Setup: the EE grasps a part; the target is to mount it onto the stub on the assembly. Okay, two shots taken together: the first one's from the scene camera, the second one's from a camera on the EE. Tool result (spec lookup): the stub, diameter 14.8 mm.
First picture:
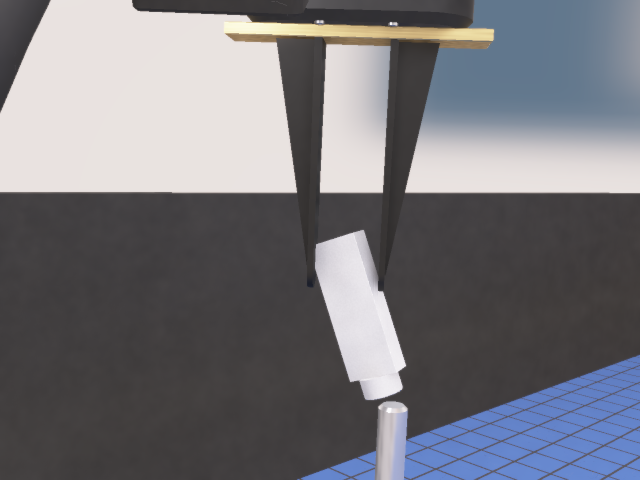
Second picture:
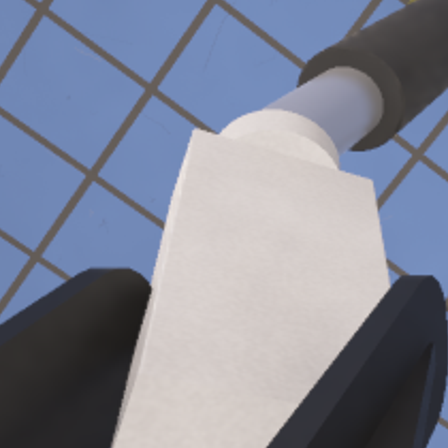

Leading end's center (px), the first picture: (383, 393)
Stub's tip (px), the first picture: (393, 404)
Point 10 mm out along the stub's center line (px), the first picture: (394, 385)
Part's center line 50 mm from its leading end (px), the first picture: (354, 298)
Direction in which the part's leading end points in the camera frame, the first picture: [0.30, 0.96, -0.01]
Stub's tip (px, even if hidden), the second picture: (261, 161)
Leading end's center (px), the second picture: (276, 166)
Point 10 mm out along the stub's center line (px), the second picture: (236, 179)
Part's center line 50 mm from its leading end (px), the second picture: (271, 306)
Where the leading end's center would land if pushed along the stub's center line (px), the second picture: (290, 156)
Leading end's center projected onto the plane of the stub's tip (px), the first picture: (383, 404)

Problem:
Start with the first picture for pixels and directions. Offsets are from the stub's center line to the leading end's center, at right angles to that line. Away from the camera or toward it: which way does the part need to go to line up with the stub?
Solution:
away

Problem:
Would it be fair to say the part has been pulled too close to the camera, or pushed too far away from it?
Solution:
pulled

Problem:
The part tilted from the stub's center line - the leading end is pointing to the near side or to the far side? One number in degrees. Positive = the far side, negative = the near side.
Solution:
-5

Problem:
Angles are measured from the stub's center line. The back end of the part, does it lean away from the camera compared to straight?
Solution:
Yes

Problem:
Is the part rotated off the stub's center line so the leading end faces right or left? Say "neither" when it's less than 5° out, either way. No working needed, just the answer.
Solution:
Right

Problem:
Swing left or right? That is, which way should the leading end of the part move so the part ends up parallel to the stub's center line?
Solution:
Left

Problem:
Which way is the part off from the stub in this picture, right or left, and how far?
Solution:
Left, 4.9 mm

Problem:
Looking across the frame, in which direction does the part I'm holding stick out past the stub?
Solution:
To the left.

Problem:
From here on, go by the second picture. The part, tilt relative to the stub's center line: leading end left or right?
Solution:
Left

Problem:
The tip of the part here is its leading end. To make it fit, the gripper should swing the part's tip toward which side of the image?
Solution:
Right
